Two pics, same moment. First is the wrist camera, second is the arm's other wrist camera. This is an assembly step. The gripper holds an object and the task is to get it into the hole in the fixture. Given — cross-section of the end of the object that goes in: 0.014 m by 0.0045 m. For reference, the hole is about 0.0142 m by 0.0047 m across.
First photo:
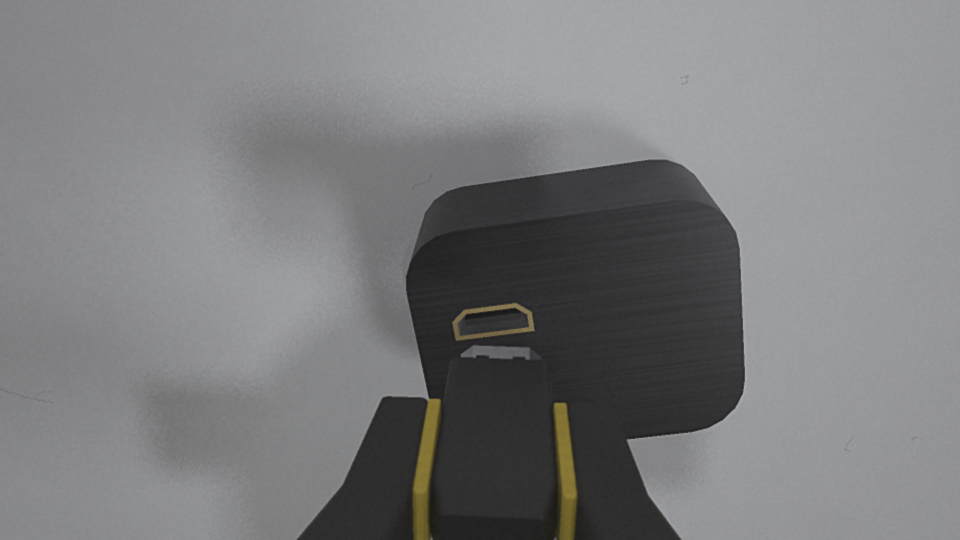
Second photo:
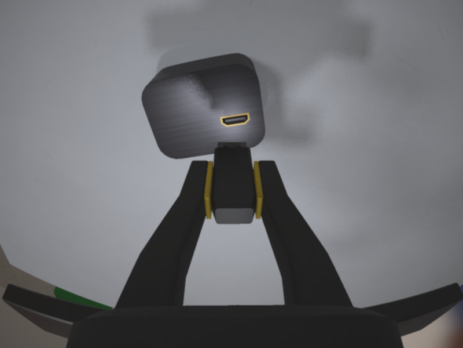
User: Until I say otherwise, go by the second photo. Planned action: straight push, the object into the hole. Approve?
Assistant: Not yet. Turn the object 10° anticlockwise, as seen from its tail end. Shift the object 1.9 mm to the right and 3.5 mm toward the viewer. Then slide it straight in.
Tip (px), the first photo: (501, 357)
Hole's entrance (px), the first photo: (492, 321)
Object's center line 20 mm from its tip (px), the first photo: (497, 421)
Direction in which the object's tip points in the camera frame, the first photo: [0.05, -0.39, 0.92]
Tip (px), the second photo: (232, 145)
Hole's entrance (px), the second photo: (235, 120)
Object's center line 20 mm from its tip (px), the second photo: (232, 170)
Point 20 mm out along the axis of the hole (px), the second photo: (235, 138)
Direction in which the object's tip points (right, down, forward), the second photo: [-0.01, -0.62, 0.79]
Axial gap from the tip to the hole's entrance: 21.4 mm
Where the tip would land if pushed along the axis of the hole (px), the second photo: (232, 125)
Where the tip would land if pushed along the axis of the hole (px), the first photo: (502, 305)

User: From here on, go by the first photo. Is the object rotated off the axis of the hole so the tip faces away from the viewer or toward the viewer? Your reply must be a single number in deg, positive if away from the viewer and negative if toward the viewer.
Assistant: 0
